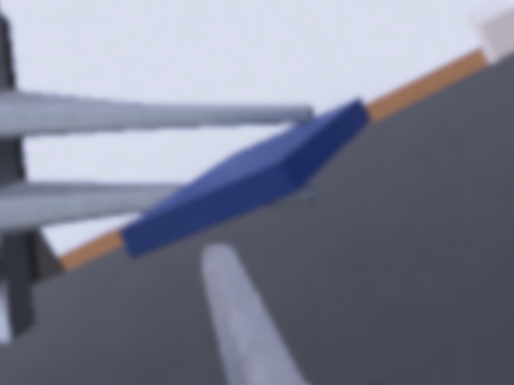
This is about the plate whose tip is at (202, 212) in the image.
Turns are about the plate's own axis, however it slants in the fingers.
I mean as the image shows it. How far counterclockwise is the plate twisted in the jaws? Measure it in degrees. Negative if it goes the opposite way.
+21

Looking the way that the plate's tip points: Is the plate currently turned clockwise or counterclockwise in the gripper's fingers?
Clockwise
